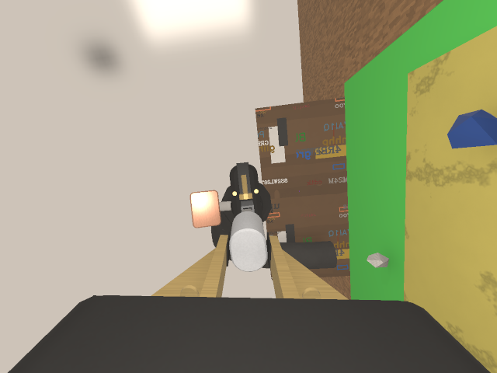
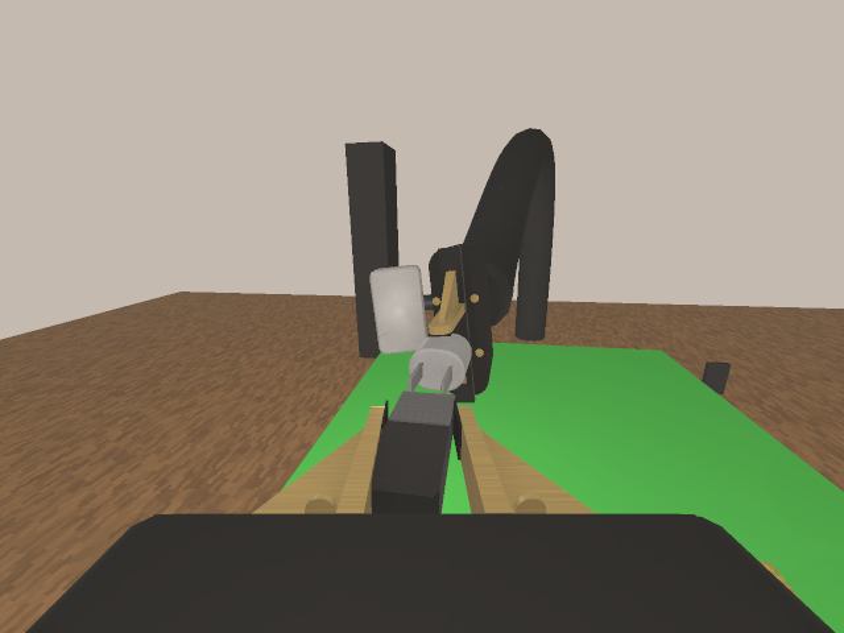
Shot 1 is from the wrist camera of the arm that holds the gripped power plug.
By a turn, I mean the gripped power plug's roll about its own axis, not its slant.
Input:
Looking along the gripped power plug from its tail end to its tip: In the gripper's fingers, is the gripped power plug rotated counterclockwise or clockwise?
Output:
counterclockwise
